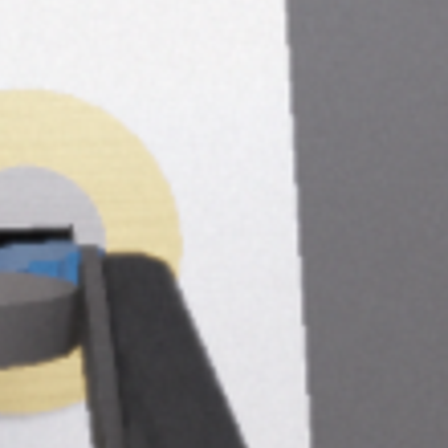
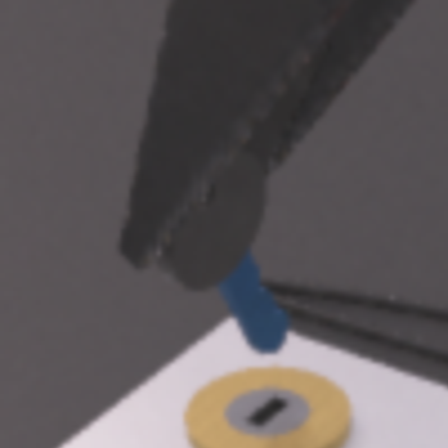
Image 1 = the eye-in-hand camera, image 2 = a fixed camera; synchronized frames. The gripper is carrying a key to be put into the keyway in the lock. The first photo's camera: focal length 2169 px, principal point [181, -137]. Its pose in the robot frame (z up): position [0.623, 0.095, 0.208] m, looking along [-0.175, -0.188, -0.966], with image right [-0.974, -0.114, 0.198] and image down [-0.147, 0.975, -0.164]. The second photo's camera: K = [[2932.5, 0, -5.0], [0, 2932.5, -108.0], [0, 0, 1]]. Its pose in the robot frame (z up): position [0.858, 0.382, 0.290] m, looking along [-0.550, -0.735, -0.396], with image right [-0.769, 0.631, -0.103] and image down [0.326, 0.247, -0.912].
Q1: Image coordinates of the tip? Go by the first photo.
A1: [73, 260]
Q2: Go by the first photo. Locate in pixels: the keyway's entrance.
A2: [25, 248]
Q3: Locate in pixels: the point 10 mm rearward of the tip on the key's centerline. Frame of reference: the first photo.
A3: [30, 274]
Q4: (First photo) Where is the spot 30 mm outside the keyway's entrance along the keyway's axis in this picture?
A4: [82, 252]
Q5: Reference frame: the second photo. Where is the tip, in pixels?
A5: [275, 344]
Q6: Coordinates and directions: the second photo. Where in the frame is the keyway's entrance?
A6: [267, 412]
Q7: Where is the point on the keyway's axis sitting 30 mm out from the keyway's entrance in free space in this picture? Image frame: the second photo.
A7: [254, 245]
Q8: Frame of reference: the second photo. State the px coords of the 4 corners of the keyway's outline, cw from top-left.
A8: [243, 421], [274, 396], [291, 403], [261, 428]
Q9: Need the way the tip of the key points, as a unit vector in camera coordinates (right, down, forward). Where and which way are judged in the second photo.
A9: [0.34, 0.64, 0.69]
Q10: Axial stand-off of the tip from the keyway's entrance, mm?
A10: 11.6 mm
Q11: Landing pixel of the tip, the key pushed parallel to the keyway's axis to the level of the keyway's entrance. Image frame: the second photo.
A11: [280, 407]
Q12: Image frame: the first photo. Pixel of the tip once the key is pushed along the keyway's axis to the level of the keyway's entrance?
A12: [51, 258]
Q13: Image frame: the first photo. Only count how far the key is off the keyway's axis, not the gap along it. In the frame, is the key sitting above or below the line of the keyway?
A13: Below
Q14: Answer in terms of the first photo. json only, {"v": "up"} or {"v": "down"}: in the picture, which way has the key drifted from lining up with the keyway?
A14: {"v": "down"}
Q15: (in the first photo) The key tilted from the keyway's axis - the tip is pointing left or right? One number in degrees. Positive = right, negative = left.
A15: 26.3
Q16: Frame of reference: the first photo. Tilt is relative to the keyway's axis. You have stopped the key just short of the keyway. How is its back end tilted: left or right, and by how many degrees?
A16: Left, 26.3°
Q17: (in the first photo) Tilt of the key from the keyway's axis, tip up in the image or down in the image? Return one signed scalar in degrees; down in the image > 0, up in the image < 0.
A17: -4.7
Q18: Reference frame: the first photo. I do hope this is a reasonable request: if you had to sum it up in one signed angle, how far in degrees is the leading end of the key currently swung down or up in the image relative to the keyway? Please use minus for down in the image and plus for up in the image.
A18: +4.7°
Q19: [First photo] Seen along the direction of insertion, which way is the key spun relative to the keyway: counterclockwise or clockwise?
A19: It's spun clockwise.
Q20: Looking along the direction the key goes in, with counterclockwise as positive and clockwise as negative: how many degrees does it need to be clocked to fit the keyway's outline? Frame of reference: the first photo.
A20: 4.0°
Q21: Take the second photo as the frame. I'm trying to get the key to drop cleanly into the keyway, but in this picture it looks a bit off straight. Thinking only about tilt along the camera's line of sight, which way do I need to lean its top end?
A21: Away from the camera
